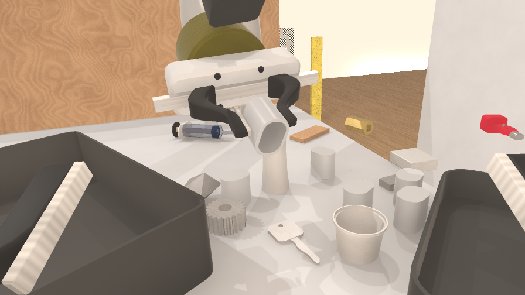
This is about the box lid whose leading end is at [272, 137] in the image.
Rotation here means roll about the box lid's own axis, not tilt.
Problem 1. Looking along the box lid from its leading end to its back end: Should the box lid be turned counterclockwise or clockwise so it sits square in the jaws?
Counterclockwise
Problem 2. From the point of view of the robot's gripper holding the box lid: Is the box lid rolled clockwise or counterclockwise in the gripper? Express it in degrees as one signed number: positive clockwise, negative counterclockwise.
-18
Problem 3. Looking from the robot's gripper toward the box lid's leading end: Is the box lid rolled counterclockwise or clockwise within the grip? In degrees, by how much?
18 degrees counterclockwise
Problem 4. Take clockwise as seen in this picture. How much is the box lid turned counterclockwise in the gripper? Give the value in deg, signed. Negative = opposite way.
-18
